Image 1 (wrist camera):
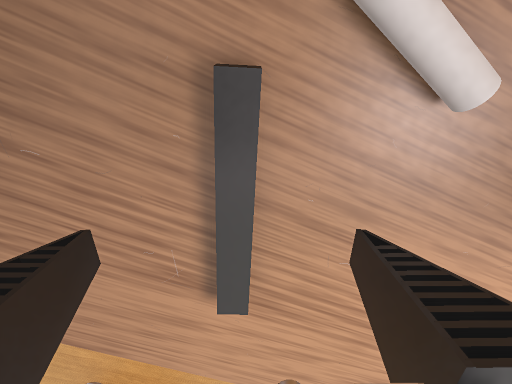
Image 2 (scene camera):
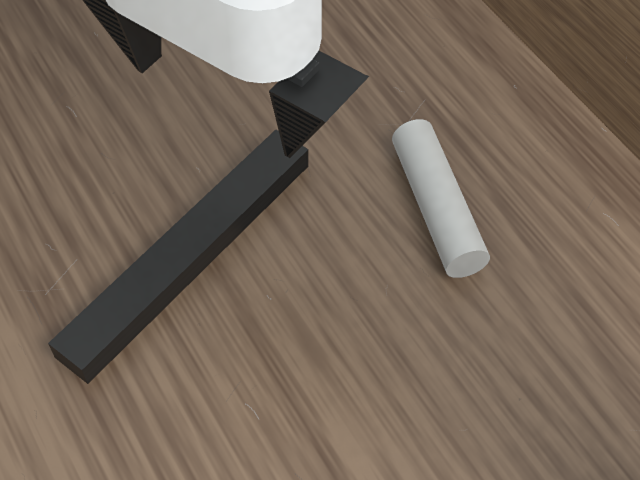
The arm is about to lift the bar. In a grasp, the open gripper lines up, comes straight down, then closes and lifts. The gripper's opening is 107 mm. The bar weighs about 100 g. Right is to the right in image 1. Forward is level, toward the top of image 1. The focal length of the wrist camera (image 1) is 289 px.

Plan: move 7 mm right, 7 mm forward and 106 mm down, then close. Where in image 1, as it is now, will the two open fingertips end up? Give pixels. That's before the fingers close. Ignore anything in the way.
[171, 146] and [318, 147]

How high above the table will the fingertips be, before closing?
2 mm

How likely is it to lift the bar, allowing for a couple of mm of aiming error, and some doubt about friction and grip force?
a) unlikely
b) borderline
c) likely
c
